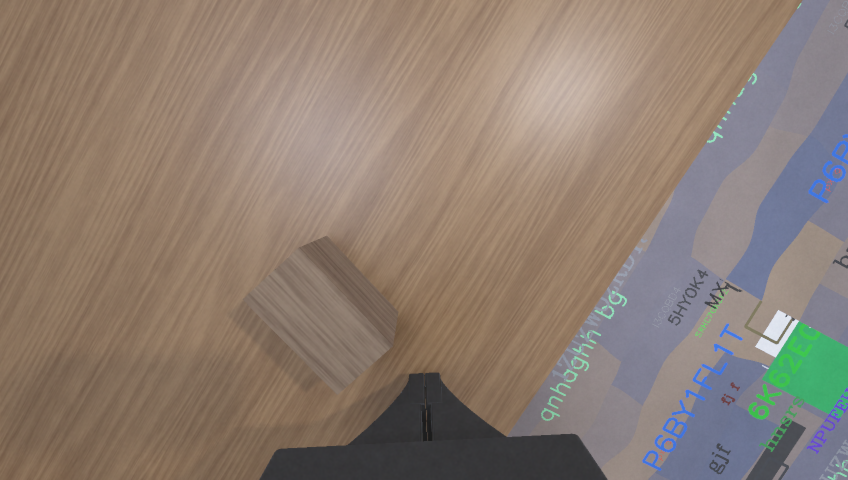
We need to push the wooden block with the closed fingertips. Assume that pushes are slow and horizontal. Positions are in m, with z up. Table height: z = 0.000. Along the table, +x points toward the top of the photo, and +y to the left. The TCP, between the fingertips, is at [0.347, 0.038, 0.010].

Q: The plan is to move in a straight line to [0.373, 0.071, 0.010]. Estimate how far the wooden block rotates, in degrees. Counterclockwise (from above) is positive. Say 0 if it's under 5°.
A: -31

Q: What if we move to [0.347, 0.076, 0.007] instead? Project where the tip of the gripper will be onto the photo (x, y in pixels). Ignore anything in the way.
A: [342, 389]
